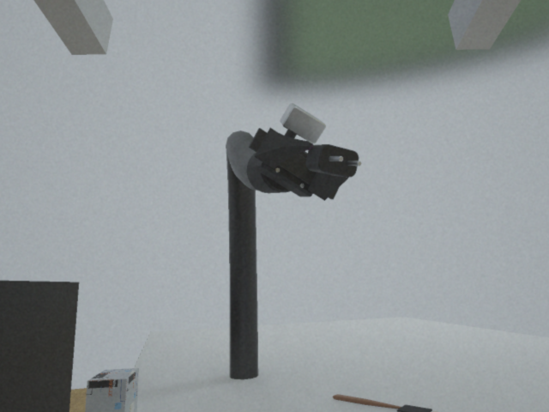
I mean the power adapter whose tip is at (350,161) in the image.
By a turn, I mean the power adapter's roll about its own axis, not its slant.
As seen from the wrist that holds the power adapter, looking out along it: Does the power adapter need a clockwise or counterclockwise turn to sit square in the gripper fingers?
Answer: Counterclockwise
